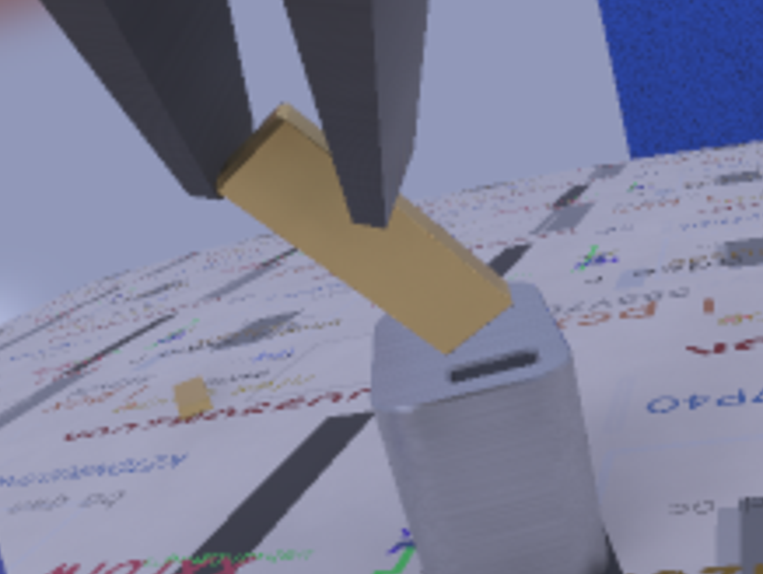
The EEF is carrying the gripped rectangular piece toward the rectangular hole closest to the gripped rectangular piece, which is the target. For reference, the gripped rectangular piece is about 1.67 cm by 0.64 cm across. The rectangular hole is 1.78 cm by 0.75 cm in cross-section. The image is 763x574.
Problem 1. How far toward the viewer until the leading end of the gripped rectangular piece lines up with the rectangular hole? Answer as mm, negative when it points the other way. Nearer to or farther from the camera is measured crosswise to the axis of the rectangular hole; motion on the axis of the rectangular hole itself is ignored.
-12.7
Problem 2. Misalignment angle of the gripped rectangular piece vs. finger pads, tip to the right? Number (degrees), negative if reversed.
+44
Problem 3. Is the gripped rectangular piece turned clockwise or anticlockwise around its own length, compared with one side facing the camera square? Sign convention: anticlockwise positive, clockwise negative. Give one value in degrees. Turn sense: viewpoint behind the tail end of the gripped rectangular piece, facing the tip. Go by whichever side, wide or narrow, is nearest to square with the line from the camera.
-24
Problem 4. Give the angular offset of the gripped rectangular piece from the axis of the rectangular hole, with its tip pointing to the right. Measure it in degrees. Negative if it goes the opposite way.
+32
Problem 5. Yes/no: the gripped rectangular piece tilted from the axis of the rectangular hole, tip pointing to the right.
yes
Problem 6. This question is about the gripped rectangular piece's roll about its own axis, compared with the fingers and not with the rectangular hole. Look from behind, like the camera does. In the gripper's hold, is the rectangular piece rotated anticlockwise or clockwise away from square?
It's rotated anticlockwise by 28 degrees.
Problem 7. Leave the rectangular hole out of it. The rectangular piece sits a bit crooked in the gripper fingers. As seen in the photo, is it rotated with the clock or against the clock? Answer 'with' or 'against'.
against
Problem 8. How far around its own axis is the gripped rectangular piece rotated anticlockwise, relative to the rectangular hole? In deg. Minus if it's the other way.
-7
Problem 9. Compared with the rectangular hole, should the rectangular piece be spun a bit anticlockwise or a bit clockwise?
anticlockwise
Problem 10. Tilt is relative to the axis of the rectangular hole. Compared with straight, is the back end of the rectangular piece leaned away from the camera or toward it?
Toward the camera
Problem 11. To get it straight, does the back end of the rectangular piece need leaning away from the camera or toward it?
Away from the camera
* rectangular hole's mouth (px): (492, 365)
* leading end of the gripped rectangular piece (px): (479, 321)
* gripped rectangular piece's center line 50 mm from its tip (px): (267, 159)
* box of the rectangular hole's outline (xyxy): [448, 348, 538, 382]
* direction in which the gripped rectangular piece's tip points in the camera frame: [0.64, 0.44, 0.63]
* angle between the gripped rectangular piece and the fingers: 45 deg
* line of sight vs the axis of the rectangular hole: 67 deg
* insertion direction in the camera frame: [0.20, 0.86, 0.46]
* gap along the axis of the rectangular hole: 14.2 mm
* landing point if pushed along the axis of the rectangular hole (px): (495, 390)
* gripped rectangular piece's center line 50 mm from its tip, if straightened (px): (417, 52)
